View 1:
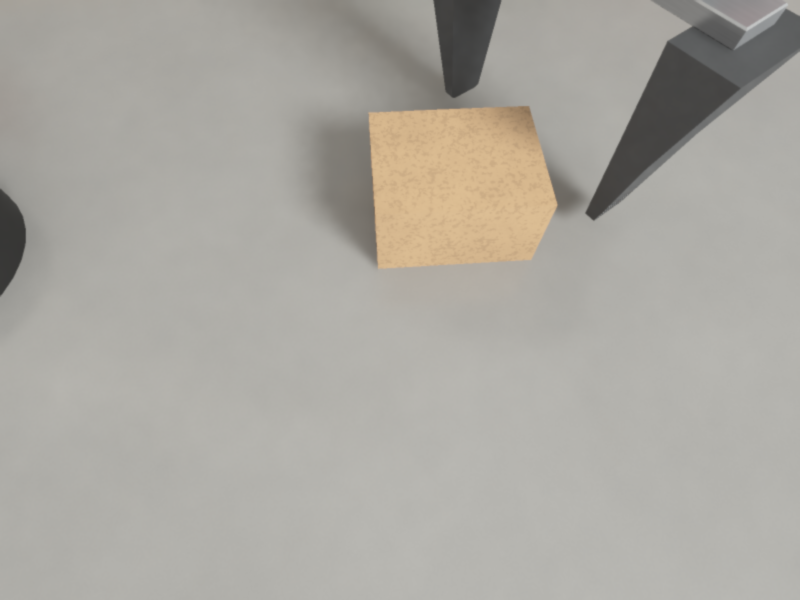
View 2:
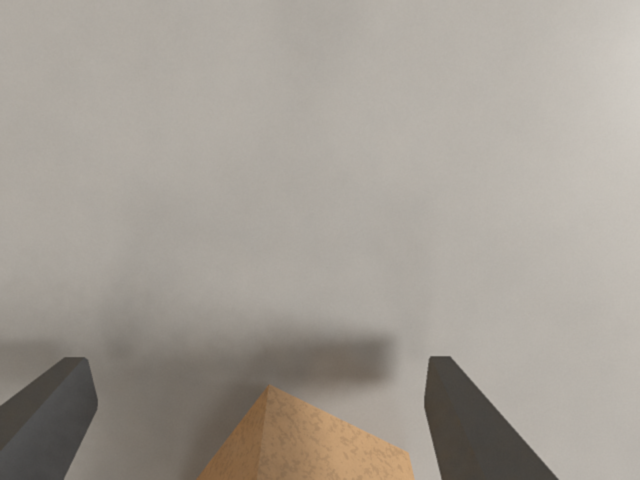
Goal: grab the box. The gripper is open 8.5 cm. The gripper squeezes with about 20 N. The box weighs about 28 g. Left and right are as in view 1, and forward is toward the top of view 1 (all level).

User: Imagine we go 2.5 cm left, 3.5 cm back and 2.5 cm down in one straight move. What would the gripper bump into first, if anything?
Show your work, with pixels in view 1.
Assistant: Path of the gripper's tip: (526, 145) to (468, 240)
Height above the table: 0.9 cm to -1.6 cm
After 1.8 cm, a finger hits the table at (570, 255).
Answer: The table
